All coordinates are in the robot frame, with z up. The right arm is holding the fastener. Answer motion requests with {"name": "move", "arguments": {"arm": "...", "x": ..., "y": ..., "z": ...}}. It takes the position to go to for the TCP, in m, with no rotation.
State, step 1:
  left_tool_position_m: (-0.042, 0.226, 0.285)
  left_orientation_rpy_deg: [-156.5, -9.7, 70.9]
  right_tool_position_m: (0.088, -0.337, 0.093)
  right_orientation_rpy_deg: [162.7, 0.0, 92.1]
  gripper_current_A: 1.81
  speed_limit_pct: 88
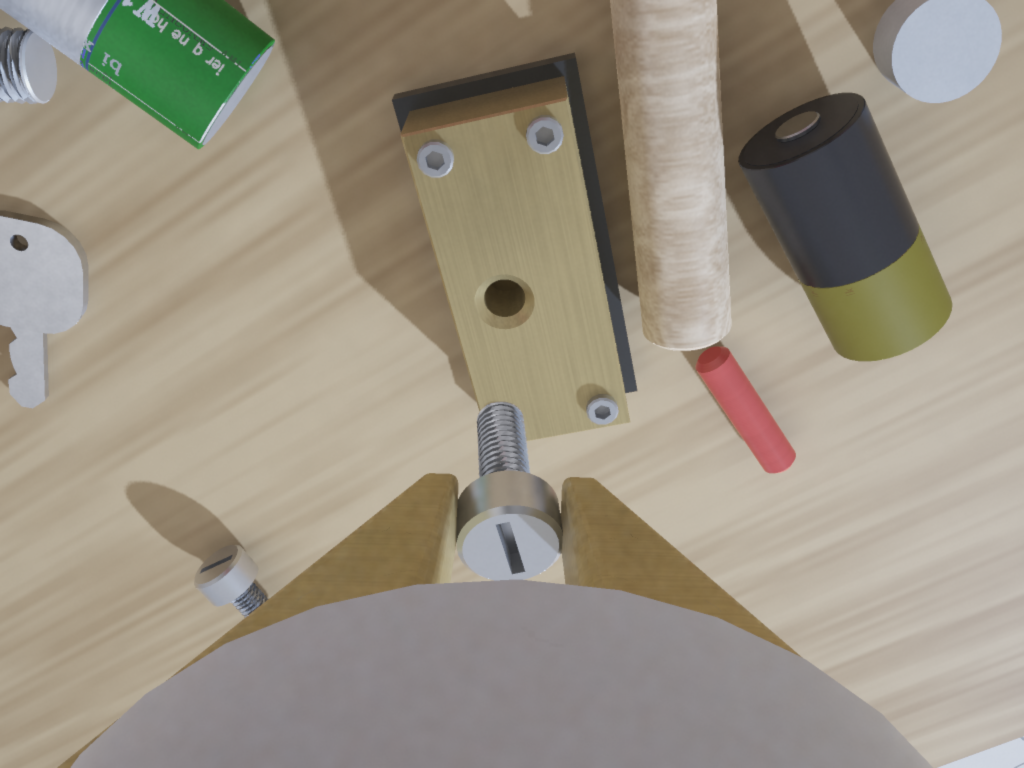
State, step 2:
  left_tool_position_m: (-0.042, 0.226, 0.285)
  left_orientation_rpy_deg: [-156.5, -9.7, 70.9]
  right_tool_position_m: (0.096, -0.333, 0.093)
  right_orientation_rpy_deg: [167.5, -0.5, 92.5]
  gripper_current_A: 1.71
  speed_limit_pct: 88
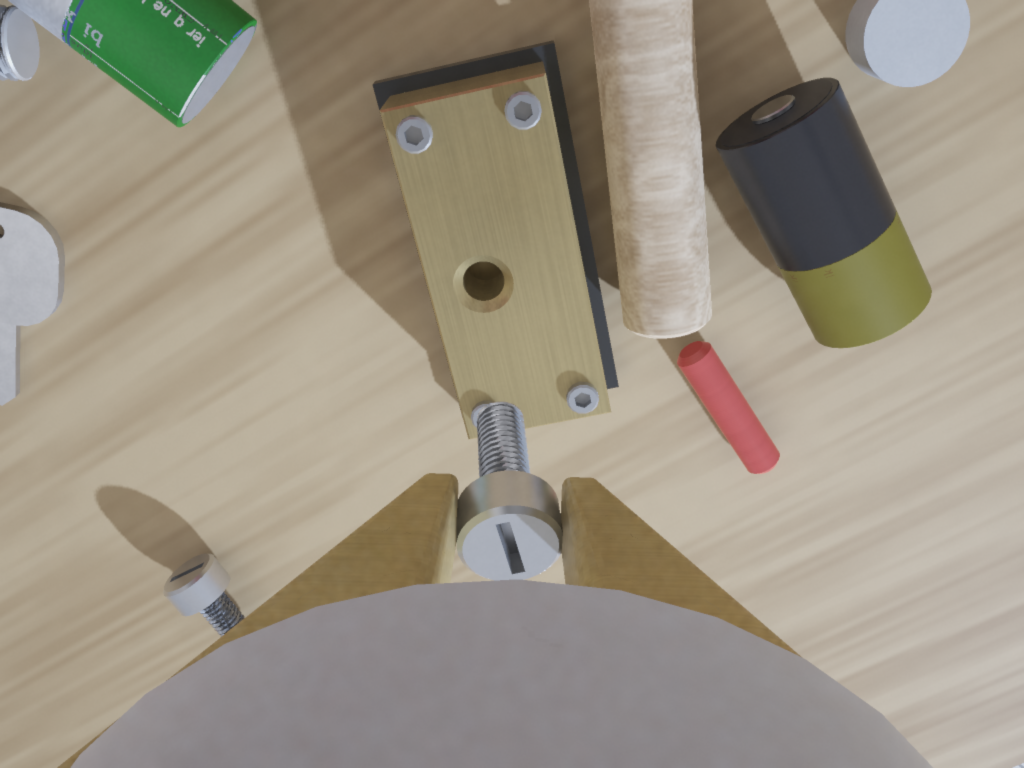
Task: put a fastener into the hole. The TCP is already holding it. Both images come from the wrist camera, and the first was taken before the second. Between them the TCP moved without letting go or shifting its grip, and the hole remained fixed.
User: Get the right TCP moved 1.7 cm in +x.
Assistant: {"name": "move", "arguments": {"arm": "right", "x": 0.113, "y": -0.333, "z": 0.093}}
